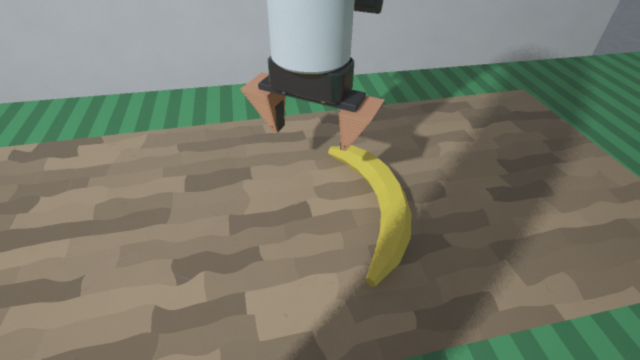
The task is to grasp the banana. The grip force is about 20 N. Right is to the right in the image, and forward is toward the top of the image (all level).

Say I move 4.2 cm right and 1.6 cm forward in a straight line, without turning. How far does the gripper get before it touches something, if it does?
All the way
